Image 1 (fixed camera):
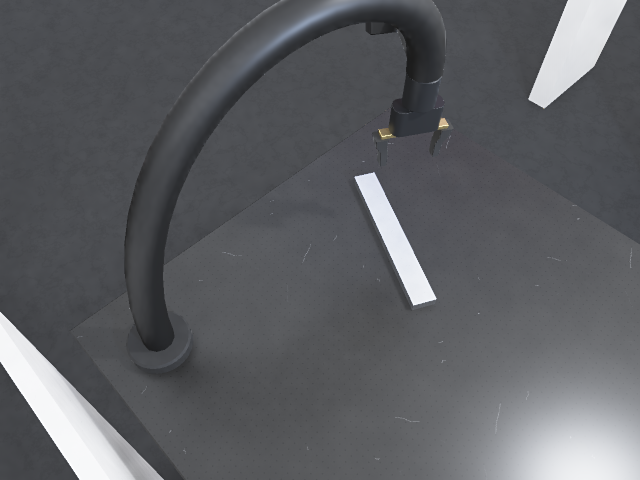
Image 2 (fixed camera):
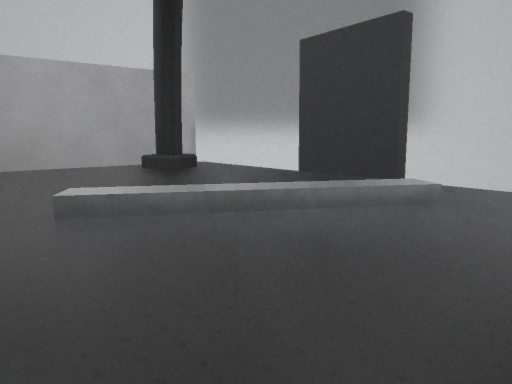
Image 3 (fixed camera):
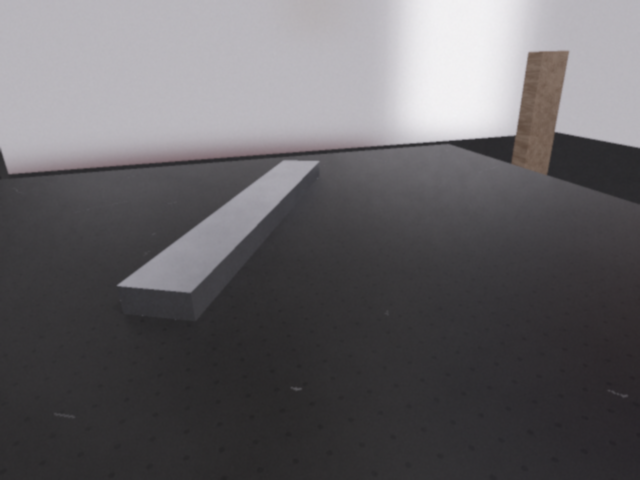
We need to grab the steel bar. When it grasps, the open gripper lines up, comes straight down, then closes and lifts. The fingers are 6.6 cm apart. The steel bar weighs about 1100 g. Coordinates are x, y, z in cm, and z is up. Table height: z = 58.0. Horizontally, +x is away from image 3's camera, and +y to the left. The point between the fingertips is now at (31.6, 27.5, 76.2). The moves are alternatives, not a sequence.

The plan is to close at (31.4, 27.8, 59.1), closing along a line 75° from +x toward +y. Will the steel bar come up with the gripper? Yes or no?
Yes

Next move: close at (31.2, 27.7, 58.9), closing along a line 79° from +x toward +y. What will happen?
It's held firmly, and lifts cleanly.

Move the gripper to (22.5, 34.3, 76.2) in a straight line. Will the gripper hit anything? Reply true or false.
false

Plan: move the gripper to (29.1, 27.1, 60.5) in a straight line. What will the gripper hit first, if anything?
Nothing

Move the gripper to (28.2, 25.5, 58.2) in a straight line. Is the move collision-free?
No

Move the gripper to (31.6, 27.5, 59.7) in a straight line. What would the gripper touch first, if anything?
Nothing
